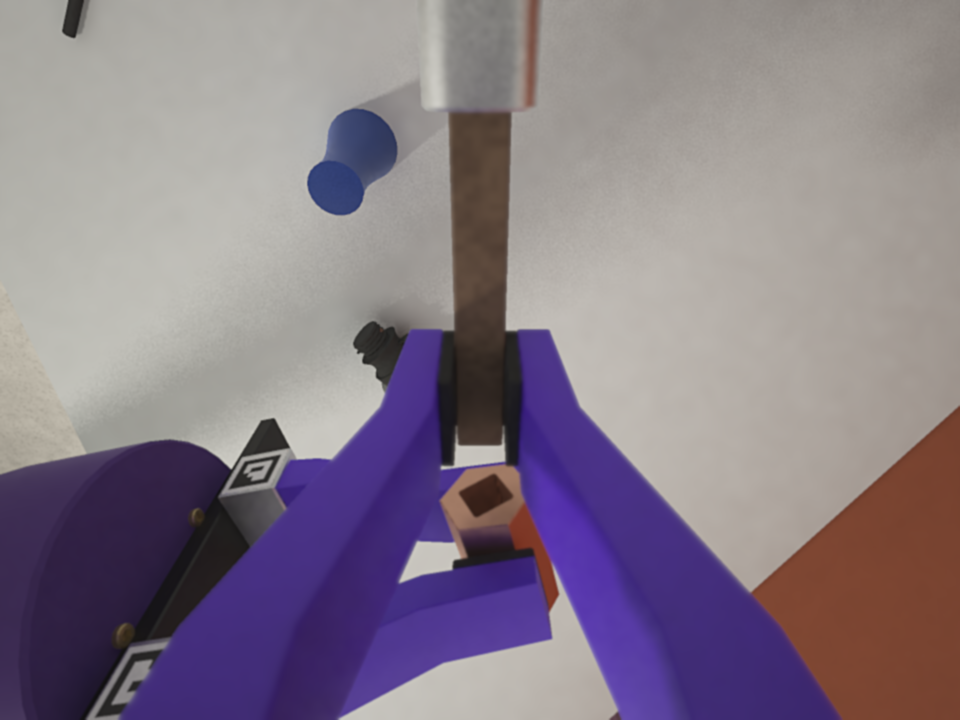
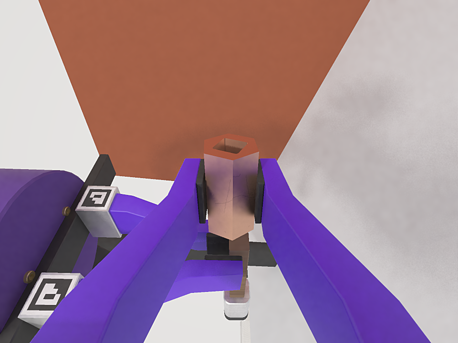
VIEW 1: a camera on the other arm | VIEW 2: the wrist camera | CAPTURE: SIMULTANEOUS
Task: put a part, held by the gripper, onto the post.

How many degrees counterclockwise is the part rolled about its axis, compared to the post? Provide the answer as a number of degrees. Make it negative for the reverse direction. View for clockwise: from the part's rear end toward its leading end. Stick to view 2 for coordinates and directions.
-26
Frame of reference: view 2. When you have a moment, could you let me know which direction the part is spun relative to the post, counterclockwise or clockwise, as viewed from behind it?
Clockwise
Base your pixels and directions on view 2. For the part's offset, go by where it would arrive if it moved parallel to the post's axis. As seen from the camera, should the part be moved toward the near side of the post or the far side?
near
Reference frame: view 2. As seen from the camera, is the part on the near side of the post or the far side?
far
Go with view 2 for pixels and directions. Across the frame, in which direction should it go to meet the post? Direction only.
right
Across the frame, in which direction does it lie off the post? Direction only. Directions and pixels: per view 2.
left
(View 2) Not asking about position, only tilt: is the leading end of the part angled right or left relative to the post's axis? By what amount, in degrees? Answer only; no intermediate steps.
0 degrees
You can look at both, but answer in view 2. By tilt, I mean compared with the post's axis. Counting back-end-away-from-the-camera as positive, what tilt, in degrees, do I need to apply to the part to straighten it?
-13 degrees
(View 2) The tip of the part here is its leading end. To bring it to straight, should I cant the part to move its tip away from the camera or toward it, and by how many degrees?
Tip away from the camera, 13°
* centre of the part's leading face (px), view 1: (485, 494)
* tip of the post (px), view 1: (479, 431)
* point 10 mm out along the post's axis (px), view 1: (479, 467)
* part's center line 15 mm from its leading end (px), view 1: (499, 539)
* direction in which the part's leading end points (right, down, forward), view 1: [-0.23, -0.84, -0.49]
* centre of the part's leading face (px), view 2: (230, 222)
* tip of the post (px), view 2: (239, 241)
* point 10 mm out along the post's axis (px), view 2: (239, 229)
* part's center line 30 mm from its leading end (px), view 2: (230, 162)
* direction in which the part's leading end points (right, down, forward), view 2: [0.00, 0.85, 0.53]
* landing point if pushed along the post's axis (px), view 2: (230, 238)
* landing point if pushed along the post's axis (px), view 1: (485, 443)
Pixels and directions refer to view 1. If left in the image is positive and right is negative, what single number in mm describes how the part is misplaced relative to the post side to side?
-1.3 mm
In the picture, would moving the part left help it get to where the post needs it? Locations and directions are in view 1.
Yes
